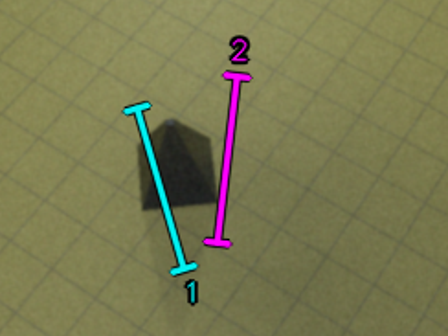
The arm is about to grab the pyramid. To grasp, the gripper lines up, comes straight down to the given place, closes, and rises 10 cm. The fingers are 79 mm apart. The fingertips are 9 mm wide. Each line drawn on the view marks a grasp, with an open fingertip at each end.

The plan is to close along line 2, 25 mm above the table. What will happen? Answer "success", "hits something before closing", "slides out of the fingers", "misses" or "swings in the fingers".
misses
